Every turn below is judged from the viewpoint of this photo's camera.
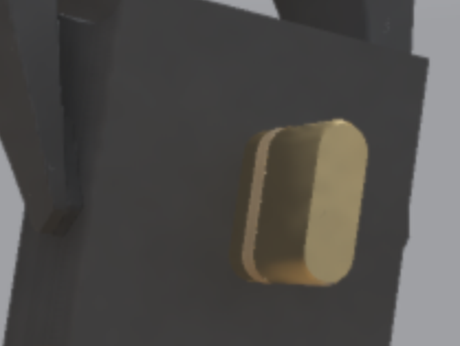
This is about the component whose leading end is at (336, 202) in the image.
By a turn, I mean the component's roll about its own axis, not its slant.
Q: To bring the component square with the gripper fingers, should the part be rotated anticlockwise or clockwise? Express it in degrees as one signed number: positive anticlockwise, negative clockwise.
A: 4
